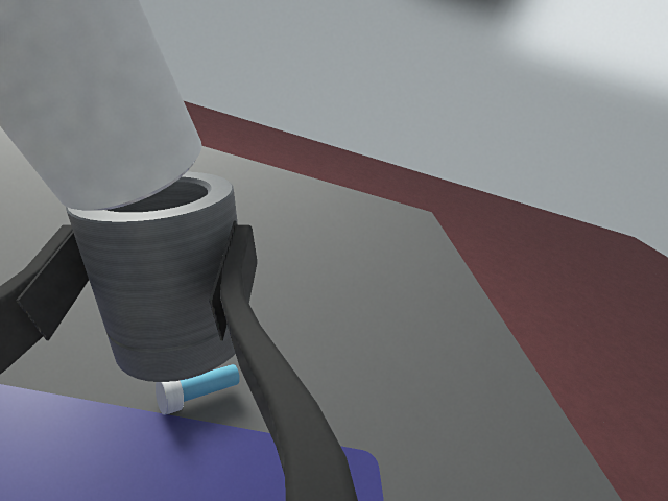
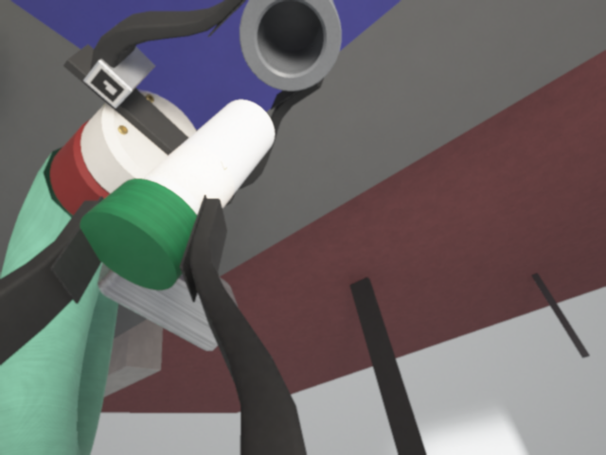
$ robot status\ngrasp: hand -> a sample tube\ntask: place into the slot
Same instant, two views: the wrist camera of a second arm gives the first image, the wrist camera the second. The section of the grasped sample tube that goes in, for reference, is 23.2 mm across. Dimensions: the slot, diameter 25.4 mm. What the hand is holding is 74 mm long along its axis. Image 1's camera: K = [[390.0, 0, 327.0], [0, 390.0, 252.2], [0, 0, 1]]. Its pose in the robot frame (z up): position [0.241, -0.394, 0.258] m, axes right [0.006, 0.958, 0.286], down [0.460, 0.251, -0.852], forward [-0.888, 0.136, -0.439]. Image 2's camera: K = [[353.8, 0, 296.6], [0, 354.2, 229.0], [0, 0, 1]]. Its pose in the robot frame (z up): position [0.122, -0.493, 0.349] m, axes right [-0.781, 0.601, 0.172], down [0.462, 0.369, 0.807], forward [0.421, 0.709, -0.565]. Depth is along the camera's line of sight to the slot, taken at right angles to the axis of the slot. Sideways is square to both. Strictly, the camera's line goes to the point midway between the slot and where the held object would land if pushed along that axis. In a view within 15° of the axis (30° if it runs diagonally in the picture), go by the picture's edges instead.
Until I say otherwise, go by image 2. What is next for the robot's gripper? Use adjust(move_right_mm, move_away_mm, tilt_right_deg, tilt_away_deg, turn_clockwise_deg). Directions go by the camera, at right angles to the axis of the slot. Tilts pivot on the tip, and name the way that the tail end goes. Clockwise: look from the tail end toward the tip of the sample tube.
adjust(9.9, -31.6, 18, -5, 0)
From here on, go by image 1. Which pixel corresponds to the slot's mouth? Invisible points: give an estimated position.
(154, 192)
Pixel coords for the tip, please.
(135, 171)
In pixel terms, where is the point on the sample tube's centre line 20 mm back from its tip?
(55, 37)
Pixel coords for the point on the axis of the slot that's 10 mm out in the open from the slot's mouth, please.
(146, 152)
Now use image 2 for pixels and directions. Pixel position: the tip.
(248, 127)
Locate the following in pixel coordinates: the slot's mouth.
(290, 40)
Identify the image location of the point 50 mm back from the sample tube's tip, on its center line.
(179, 200)
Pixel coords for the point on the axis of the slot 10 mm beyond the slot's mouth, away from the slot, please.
(289, 47)
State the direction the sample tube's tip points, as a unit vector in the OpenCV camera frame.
[0.33, -0.64, 0.69]
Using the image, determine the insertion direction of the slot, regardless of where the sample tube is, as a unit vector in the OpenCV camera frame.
[0.01, -0.67, 0.74]
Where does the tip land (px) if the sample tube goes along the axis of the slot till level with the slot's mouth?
(252, 112)
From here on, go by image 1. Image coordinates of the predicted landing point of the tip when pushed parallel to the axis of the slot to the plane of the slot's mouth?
(153, 247)
